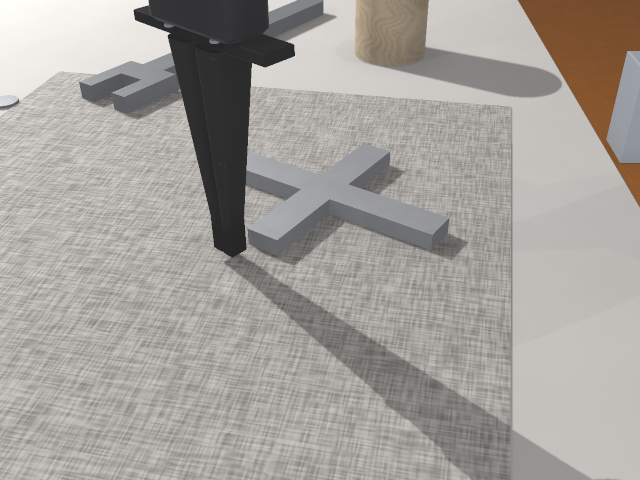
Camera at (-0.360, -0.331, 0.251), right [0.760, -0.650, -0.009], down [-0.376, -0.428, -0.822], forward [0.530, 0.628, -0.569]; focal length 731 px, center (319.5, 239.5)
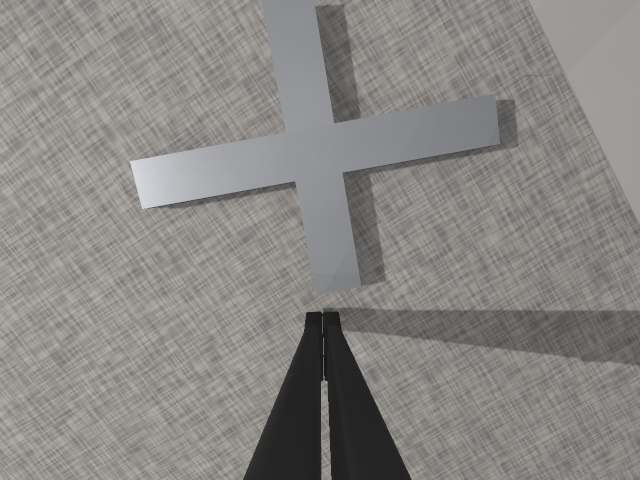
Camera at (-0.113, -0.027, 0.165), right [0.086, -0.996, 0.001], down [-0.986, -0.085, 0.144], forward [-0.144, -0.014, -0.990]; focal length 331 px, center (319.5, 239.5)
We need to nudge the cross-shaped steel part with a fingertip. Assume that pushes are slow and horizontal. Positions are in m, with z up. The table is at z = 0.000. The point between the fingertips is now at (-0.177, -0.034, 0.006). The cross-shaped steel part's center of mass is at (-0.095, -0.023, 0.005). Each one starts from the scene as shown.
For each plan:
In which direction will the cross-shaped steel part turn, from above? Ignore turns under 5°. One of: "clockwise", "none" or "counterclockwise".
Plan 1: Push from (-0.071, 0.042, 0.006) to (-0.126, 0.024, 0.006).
counterclockwise
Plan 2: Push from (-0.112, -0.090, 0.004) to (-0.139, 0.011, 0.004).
clockwise
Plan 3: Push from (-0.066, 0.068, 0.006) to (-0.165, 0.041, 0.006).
counterclockwise
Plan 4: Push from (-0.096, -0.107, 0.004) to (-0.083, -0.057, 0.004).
counterclockwise
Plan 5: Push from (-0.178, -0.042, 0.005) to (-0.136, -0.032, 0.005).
none
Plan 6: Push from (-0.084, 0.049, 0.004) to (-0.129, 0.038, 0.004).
counterclockwise
